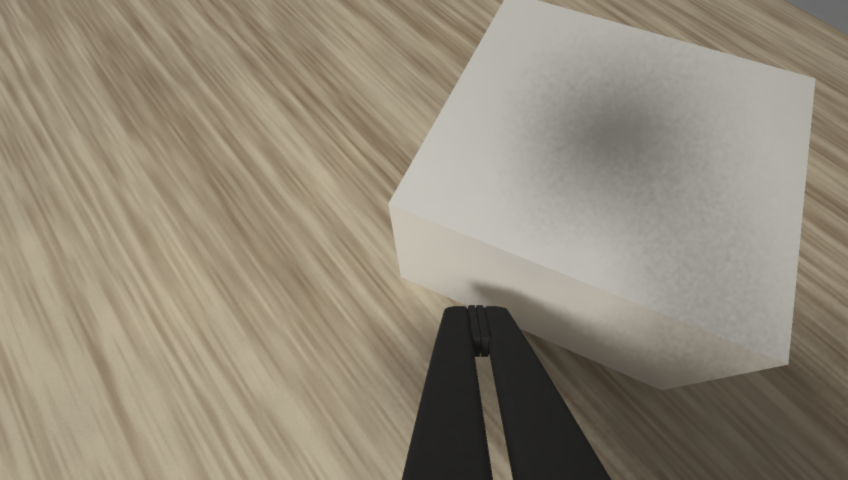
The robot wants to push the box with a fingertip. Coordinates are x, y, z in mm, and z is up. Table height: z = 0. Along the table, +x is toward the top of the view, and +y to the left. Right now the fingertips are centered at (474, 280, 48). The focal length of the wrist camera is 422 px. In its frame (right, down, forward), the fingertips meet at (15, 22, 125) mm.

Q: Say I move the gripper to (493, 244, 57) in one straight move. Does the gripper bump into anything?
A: Yes
